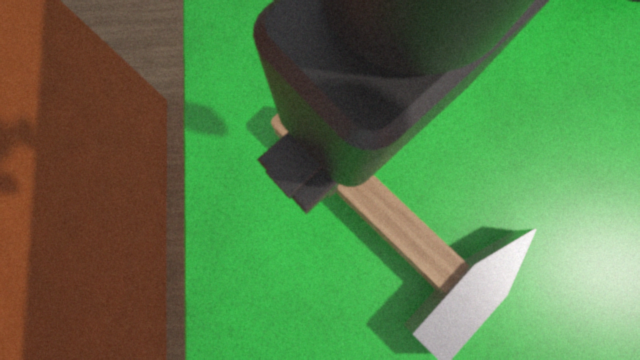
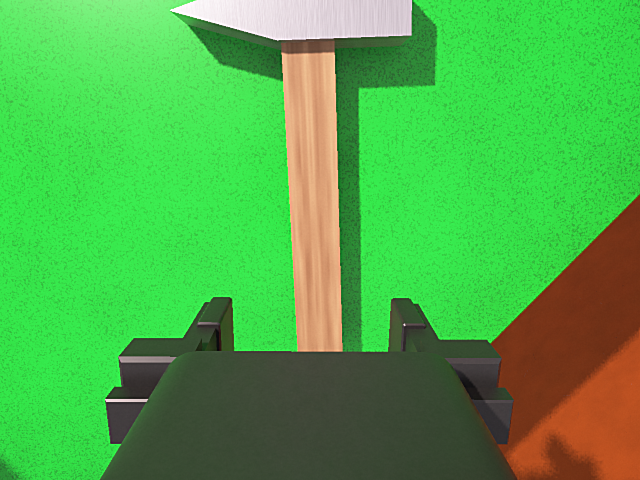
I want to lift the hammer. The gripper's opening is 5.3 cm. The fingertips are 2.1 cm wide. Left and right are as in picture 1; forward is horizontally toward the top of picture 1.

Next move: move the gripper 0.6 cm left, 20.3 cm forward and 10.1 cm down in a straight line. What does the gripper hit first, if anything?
Nothing
